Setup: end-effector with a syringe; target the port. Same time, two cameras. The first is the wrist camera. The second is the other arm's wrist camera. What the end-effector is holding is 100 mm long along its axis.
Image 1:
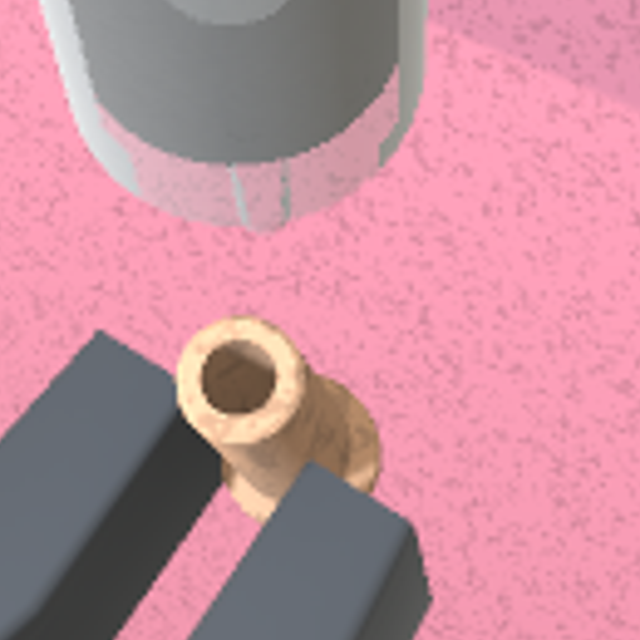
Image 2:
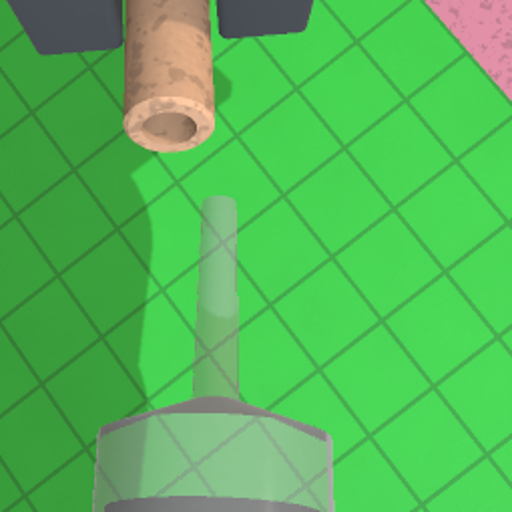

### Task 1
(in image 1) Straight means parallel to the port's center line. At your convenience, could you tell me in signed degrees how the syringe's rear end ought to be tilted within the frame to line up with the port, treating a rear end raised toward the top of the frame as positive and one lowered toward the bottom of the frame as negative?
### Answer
-5°
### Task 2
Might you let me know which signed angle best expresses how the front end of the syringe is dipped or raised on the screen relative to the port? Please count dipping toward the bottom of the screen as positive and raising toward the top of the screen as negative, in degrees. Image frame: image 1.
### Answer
+5°
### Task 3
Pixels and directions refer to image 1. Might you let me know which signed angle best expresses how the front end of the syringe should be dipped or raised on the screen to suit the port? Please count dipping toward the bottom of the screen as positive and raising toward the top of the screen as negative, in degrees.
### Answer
-5°
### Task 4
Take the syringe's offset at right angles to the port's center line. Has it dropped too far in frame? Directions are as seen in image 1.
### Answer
No
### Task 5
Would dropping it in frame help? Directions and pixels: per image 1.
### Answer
Yes
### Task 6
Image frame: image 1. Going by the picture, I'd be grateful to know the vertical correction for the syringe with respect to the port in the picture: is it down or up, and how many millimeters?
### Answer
Down, 9.9 mm
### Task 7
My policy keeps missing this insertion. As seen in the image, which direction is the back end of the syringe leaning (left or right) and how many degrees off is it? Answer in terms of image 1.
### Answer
Right, 8 degrees
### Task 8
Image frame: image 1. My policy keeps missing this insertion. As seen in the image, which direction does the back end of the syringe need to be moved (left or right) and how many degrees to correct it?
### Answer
Left, 8 degrees
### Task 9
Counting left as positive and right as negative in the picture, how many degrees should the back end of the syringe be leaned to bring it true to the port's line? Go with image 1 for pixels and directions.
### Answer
8°
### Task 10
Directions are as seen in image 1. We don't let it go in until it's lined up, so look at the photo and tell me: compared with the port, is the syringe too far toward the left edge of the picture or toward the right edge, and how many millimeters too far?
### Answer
Toward the right edge, 2.2 mm
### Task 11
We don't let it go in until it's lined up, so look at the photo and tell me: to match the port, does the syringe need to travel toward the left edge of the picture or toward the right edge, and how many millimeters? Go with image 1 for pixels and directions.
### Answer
Toward the left edge, 2.2 mm
